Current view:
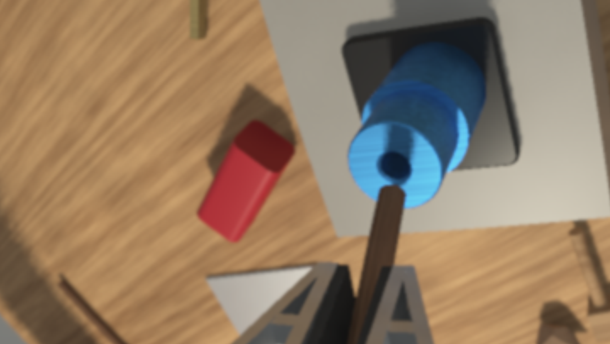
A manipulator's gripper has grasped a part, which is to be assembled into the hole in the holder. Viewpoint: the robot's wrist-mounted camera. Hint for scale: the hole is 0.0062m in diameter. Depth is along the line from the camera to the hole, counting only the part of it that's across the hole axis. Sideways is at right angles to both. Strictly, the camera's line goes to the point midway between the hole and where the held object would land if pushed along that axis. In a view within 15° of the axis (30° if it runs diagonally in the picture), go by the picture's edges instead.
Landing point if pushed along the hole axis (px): (397, 184)
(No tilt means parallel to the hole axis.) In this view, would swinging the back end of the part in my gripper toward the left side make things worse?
No
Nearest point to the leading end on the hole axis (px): (389, 175)
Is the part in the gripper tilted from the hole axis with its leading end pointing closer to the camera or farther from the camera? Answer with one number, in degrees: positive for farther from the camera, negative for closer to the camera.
-10
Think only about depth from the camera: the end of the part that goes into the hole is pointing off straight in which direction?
Toward the camera
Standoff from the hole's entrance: 3.2 mm
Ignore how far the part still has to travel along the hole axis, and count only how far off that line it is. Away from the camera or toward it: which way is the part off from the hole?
away
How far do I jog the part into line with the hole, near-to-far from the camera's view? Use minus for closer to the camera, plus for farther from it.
-3.3 mm
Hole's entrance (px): (394, 167)
